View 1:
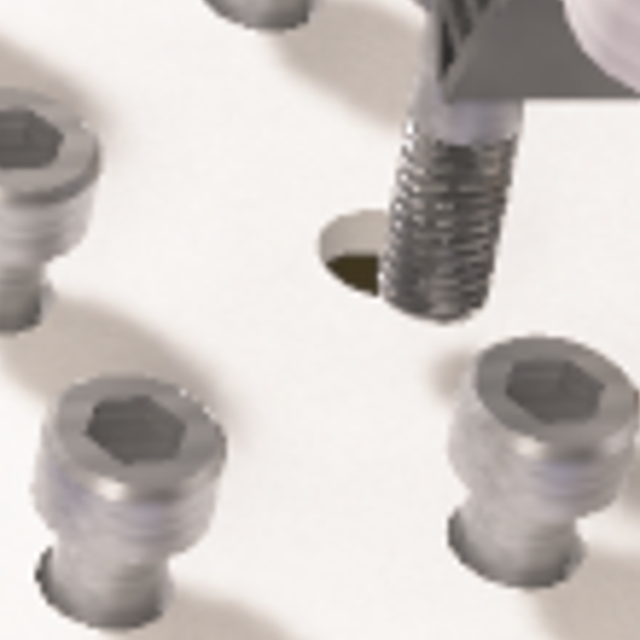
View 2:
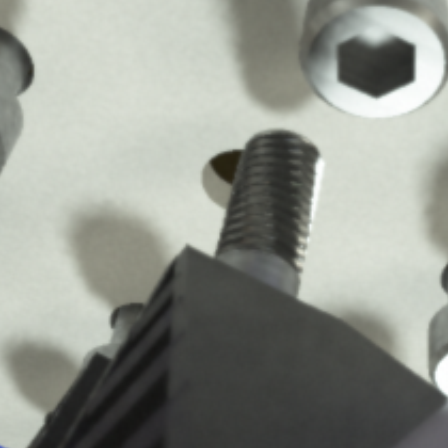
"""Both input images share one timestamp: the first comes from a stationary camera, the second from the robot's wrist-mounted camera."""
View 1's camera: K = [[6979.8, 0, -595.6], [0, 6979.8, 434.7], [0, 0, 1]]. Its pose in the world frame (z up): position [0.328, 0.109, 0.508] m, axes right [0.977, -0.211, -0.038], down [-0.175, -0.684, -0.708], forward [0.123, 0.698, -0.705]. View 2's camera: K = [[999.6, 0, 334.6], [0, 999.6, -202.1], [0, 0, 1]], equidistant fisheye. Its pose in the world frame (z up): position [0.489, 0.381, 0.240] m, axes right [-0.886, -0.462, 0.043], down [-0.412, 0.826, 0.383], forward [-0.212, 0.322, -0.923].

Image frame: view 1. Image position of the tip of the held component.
(432, 293)

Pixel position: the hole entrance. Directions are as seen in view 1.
(382, 254)

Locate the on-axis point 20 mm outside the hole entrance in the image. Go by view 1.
(432, 40)

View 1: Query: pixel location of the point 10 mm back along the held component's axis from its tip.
(453, 177)

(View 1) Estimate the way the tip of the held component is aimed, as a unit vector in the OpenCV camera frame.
[-0.06, 0.79, 0.61]

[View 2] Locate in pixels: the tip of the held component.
(283, 155)

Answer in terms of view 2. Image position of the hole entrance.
(245, 183)

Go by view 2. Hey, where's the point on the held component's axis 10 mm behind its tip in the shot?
(265, 232)

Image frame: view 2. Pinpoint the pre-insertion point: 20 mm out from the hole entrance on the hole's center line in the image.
(216, 323)

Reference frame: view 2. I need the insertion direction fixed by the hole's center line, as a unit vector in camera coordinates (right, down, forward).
[0.06, -0.33, 0.94]

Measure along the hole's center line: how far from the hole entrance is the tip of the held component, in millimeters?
4.9 mm

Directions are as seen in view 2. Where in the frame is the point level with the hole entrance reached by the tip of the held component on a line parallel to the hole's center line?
(288, 125)

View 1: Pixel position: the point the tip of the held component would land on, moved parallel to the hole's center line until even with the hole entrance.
(419, 345)

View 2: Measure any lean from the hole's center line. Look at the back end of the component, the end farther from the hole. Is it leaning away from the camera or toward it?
Away

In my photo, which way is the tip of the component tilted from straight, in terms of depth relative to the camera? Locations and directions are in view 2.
Toward the camera

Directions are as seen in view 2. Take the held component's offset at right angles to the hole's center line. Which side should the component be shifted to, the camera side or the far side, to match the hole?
The far side, 9.0 mm.

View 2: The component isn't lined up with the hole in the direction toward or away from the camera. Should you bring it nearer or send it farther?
Farther

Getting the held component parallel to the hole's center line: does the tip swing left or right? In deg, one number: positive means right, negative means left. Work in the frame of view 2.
-2

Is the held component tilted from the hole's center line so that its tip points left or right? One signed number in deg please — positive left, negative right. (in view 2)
-2

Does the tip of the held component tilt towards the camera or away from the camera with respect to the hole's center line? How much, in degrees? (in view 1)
6° towards
